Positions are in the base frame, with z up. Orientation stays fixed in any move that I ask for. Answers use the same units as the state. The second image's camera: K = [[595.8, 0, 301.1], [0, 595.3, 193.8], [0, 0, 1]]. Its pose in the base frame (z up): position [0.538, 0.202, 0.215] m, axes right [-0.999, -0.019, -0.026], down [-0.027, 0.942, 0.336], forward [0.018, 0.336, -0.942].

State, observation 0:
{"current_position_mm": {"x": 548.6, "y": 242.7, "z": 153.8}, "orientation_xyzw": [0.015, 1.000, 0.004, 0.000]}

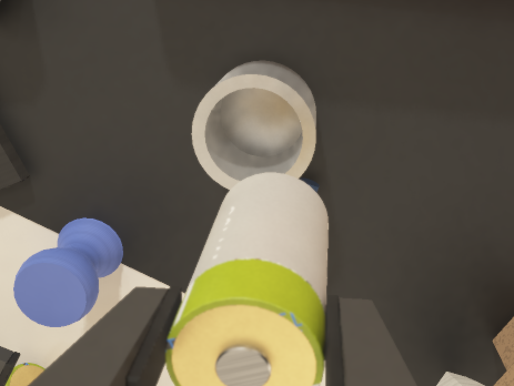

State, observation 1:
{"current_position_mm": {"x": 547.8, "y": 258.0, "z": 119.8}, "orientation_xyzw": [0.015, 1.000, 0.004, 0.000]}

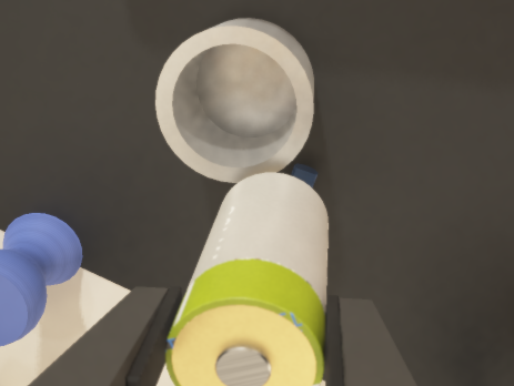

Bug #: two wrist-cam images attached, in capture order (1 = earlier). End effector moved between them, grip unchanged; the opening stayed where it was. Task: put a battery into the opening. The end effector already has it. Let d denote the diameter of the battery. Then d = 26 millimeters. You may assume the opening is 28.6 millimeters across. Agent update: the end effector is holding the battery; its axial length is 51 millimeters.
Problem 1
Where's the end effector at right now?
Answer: {"x": 547.8, "y": 258.0, "z": 119.8}
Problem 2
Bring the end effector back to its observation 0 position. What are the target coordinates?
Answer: {"x": 548.6, "y": 242.7, "z": 153.8}
